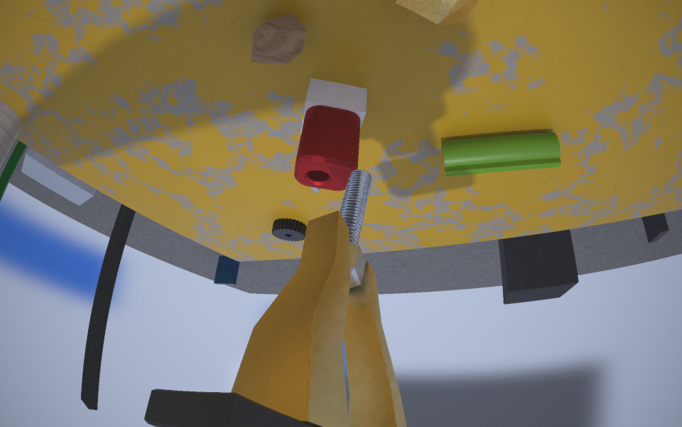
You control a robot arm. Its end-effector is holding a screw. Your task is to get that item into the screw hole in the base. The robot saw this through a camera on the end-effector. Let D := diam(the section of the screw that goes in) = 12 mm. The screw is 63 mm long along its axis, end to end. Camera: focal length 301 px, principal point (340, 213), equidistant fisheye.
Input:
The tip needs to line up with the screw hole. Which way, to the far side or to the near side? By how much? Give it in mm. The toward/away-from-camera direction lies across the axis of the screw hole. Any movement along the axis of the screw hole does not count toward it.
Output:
far side, 11.8 mm
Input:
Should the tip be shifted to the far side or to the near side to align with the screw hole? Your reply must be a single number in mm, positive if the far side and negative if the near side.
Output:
11.8
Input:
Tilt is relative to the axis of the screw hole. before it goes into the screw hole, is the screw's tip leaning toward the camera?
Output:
no
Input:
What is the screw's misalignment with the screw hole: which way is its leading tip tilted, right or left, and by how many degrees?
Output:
Right, 8.8 degrees
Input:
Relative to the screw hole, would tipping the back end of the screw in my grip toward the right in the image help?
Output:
Yes
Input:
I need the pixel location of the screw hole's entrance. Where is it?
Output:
(318, 178)
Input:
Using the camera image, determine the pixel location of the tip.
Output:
(360, 177)
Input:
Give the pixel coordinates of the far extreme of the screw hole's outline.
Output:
(318, 183)
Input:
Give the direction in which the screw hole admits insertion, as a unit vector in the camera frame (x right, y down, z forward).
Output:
[0.08, -0.90, 0.43]
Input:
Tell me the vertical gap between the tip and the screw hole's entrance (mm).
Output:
4.5 mm
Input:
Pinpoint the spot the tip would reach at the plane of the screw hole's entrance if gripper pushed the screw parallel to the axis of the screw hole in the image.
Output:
(361, 170)
